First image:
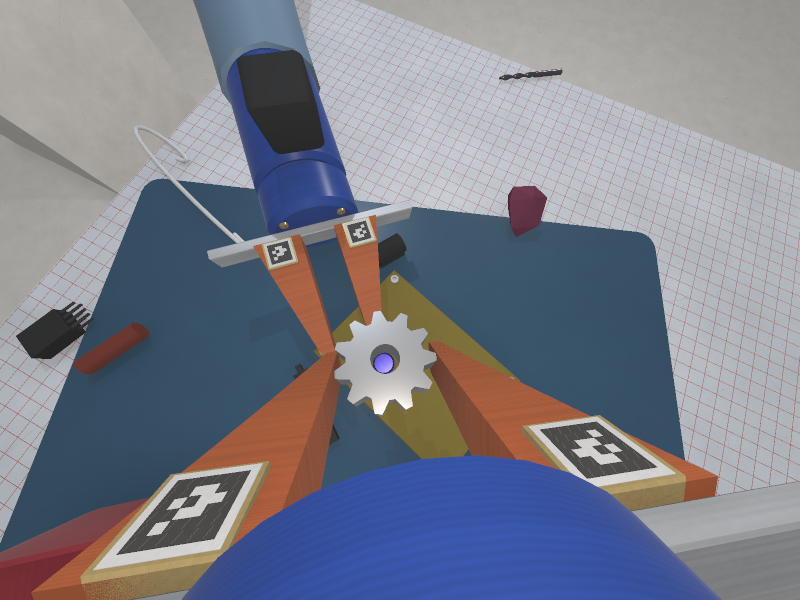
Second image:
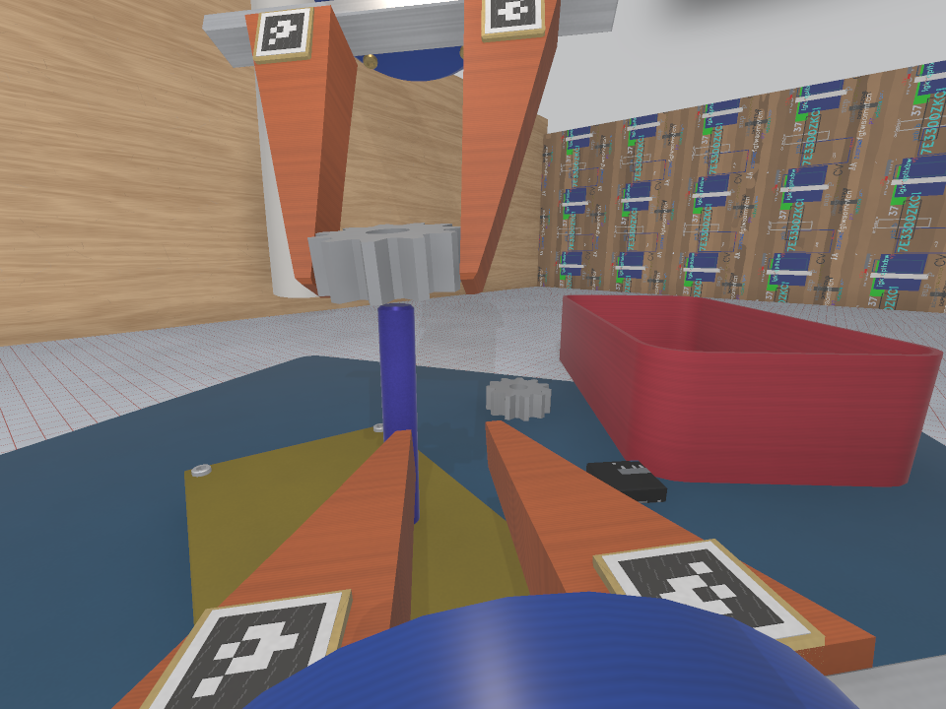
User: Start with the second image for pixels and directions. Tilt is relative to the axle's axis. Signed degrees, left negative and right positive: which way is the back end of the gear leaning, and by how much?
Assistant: -5°
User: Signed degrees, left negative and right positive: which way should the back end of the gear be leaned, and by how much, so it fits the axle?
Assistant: +5°
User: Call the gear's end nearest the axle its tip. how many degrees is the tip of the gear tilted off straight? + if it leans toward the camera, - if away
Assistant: -8°
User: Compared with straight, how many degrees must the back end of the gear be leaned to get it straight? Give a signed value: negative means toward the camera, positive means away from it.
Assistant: +8°
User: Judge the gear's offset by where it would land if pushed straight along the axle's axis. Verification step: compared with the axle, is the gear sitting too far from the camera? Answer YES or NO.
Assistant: YES
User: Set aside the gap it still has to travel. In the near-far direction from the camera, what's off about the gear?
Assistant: It's too far from the camera.
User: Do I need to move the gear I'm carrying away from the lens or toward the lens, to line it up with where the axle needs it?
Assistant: I need to move it toward the lens.
